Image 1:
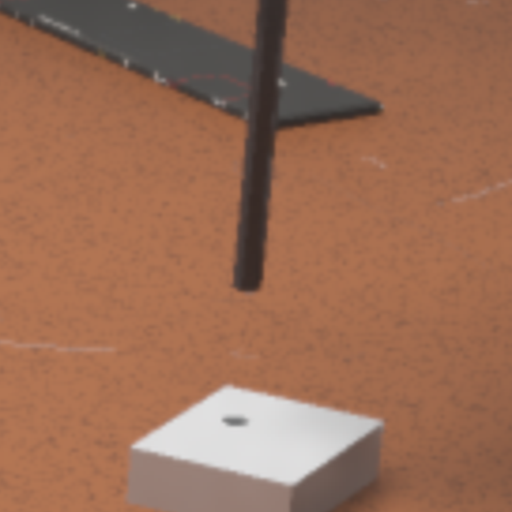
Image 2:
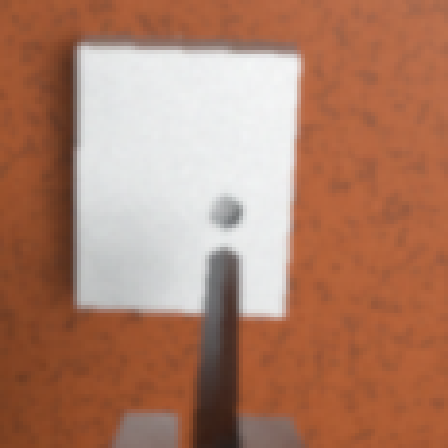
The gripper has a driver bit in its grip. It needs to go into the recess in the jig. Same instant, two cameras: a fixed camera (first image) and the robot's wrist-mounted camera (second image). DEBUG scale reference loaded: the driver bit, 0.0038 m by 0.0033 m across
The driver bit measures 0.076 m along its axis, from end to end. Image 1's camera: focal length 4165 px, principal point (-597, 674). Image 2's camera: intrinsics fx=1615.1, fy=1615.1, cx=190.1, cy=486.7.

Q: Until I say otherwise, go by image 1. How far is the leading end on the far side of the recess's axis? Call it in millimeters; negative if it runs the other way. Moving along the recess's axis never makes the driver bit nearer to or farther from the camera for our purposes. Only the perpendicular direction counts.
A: 0
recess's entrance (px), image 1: (235, 420)
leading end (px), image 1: (246, 289)
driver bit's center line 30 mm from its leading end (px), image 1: (267, 67)
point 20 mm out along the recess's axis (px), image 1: (248, 278)
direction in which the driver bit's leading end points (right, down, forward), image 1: [0.00, 0.91, 0.41]
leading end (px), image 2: (224, 264)
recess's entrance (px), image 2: (226, 212)
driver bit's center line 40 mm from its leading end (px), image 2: (215, 425)
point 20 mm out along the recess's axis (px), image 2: (222, 269)
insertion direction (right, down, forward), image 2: [0.03, -0.43, 0.90]
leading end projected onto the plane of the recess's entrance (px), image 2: (226, 212)
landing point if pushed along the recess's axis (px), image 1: (234, 420)
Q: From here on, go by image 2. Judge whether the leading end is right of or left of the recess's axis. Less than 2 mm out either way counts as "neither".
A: neither
